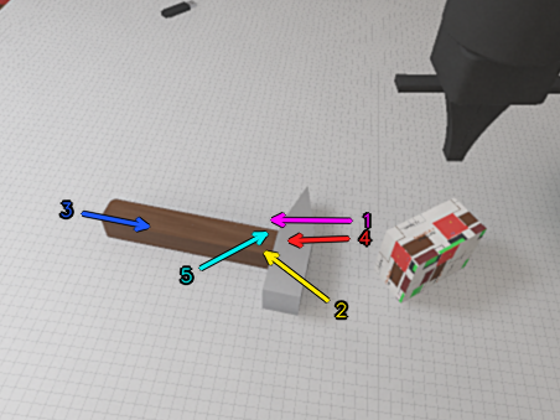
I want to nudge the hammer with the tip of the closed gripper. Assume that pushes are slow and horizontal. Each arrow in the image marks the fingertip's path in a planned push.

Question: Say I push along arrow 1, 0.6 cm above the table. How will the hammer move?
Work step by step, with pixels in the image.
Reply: The push goes from (350, 220) to (273, 219).
In the image, it goes mostly left.
The center of mass is at (283, 253). Projected to the push's height, it's at (283, 258).
The push's line passes above the center of mass.
Pushing left, above the center of mass, turns it counterclockwise.
Answer: It slides, and turns counterclockwise by about 35° (seen from above).
